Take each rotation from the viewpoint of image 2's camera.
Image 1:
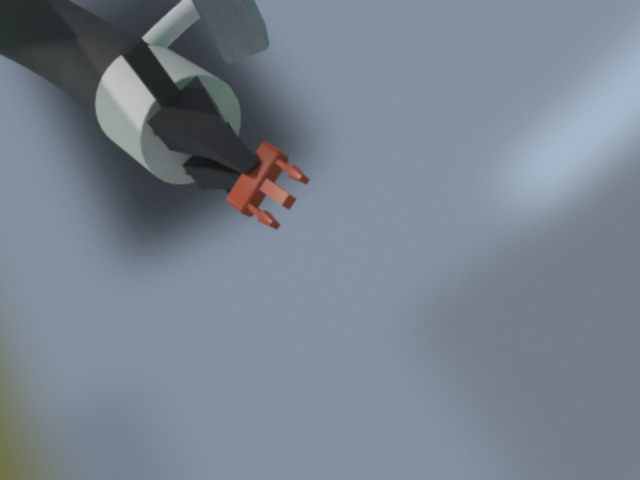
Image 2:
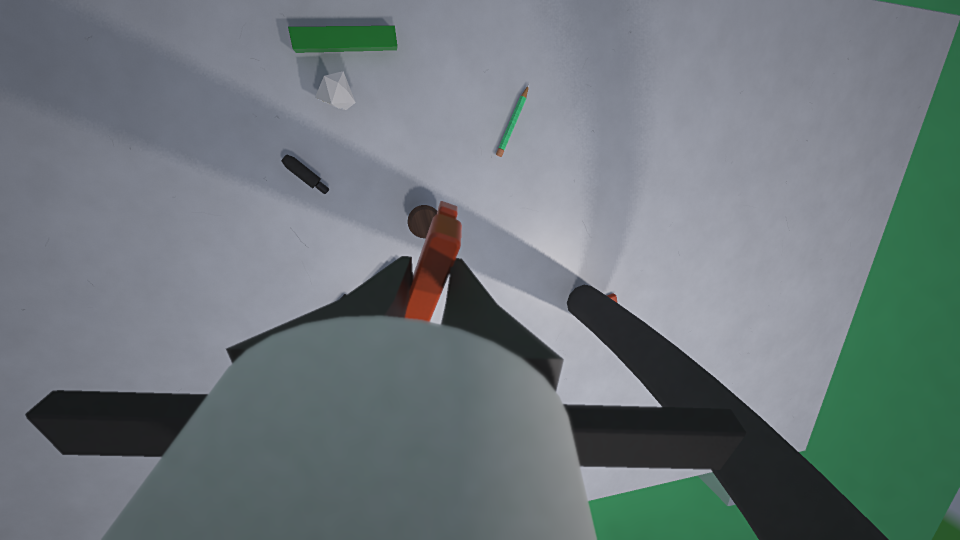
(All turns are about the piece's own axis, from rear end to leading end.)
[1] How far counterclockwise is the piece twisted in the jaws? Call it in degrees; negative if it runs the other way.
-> -19
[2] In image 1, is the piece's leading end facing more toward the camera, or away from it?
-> toward
